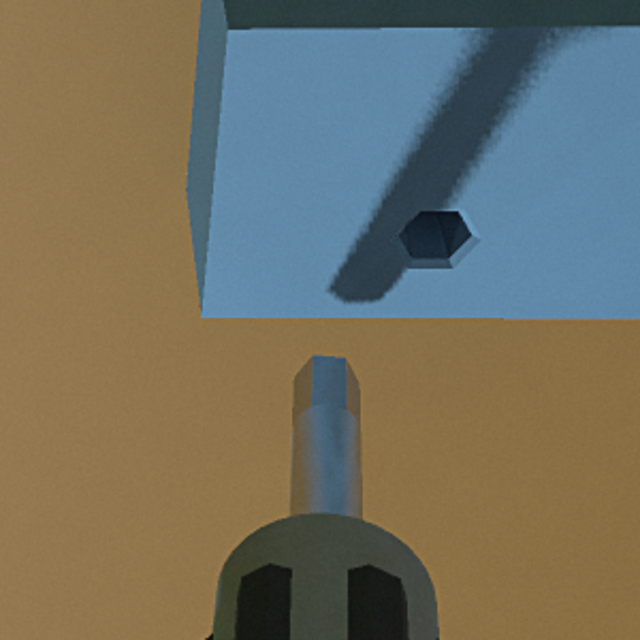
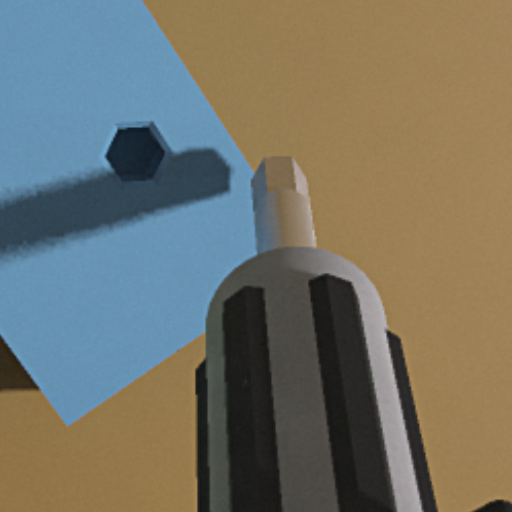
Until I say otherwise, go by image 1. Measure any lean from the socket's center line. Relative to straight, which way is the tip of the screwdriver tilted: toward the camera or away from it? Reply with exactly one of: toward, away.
away

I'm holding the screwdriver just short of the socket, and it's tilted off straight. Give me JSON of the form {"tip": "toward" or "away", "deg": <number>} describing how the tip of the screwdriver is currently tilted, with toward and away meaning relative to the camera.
{"tip": "away", "deg": 17}

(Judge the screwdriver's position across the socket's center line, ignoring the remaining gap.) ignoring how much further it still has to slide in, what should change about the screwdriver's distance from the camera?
make it closer

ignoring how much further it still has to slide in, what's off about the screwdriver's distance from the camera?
it's too far

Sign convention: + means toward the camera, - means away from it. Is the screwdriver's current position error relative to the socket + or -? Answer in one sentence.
The error is -.

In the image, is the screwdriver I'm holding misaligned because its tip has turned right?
Yes

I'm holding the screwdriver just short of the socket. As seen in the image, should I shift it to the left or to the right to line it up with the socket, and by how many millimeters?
To the right, 12 mm
